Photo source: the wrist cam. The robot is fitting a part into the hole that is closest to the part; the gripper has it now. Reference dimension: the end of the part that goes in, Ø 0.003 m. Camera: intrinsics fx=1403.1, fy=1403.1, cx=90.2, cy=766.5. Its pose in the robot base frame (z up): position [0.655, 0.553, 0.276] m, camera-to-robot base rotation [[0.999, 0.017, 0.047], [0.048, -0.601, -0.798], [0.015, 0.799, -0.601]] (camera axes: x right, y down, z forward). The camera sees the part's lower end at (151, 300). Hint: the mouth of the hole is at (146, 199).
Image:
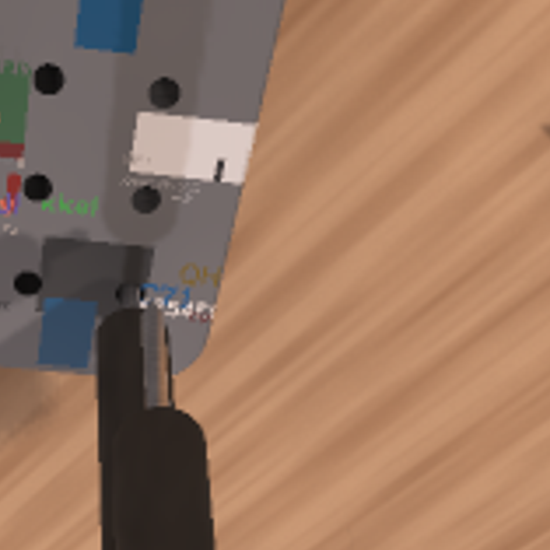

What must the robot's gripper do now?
Swing the part's rear end 4° further from the camera, pivoting on its tip. Shift the part 0.8 mm further from the camera. Then push it straight in.
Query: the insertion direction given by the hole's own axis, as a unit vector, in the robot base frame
[0.00, 0.00, -1.00]
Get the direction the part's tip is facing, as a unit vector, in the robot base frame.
[0.02, -0.08, -1.00]
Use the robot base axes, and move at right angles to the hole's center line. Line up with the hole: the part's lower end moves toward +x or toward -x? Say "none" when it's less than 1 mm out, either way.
none
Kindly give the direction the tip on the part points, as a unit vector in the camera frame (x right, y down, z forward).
[0.00, -0.75, 0.66]
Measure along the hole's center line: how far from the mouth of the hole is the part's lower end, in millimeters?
26.3 mm
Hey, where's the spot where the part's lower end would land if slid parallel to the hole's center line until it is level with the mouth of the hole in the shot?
(144, 195)
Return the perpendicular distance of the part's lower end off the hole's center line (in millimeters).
0.8
